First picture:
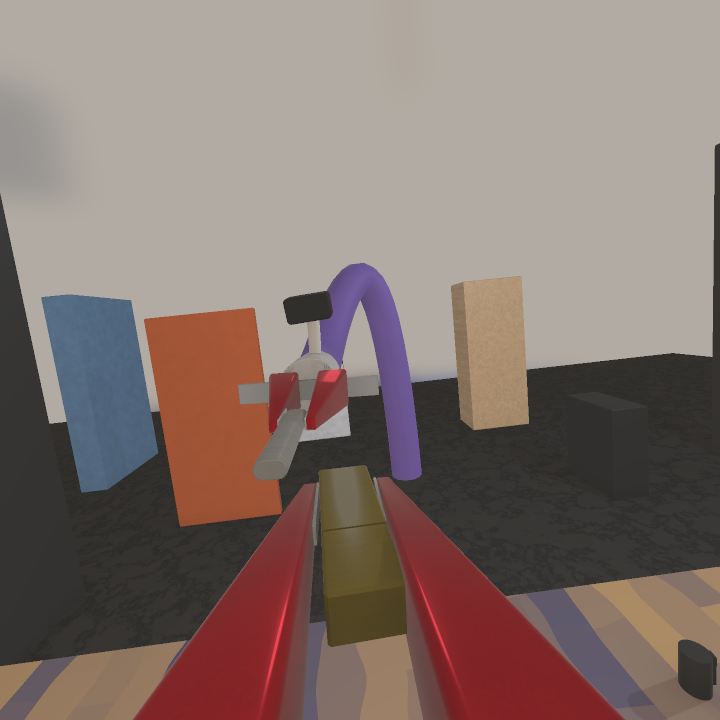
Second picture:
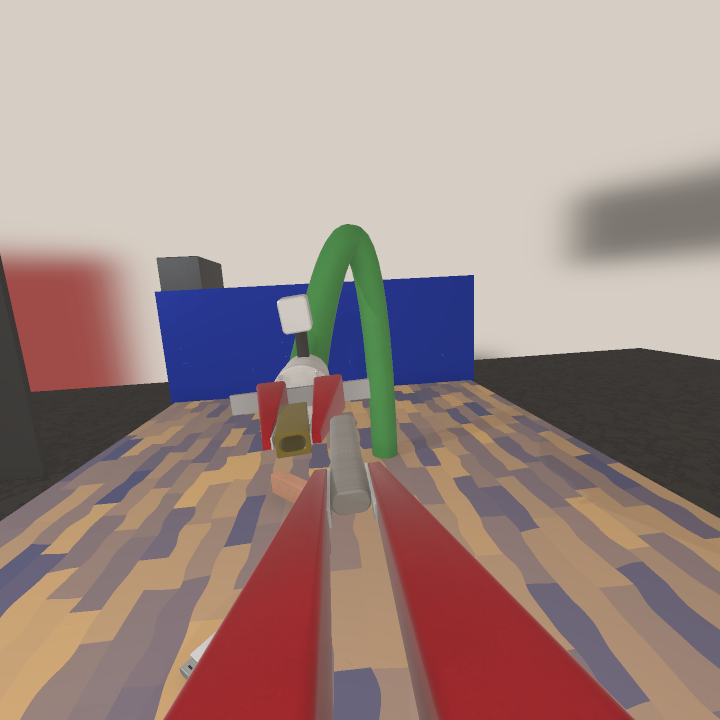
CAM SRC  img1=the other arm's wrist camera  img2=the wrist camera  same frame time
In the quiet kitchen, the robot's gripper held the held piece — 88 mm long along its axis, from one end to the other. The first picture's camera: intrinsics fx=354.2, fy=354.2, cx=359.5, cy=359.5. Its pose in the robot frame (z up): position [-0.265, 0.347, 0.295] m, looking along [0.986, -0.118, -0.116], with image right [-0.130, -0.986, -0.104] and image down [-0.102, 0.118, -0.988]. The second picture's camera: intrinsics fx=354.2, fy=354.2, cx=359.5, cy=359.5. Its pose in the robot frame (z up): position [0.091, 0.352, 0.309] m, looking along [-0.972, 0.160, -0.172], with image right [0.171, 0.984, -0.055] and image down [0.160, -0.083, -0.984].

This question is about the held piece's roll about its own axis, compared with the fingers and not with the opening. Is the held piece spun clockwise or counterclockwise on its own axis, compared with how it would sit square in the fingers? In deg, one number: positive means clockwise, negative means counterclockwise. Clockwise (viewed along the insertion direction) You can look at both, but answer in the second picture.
0.0
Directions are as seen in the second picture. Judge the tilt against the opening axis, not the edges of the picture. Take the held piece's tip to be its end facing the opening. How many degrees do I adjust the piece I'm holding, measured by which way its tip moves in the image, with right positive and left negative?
-4.9°
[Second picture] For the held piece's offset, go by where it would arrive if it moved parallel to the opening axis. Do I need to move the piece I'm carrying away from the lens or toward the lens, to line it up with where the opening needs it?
I need to move it away from the lens.
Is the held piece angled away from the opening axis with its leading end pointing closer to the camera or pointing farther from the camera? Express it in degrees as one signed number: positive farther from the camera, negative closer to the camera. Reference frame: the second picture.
-1.3
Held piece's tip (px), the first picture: (269, 470)
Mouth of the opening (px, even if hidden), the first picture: (343, 483)
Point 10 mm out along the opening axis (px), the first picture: (341, 473)
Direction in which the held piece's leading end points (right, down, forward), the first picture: [0.05, 0.11, -0.99]
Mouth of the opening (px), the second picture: (293, 444)
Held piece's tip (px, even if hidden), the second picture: (342, 421)
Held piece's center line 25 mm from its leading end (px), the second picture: (343, 437)
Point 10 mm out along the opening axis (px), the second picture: (292, 450)
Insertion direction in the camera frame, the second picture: [-0.17, -0.13, 0.98]
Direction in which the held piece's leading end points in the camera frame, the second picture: [-0.09, -0.17, 0.98]
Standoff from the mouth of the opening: 0.8 mm
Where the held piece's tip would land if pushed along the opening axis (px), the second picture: (342, 421)
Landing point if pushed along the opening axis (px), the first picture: (269, 471)
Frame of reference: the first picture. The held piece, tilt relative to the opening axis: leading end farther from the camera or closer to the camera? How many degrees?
0.9° closer
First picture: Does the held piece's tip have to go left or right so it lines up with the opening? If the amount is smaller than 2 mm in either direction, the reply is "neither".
Right
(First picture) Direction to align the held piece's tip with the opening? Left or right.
Right
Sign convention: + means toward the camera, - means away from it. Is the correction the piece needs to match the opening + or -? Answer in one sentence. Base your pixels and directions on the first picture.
The correction is -.
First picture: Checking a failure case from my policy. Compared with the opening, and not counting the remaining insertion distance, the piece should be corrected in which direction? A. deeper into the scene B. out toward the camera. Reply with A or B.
A
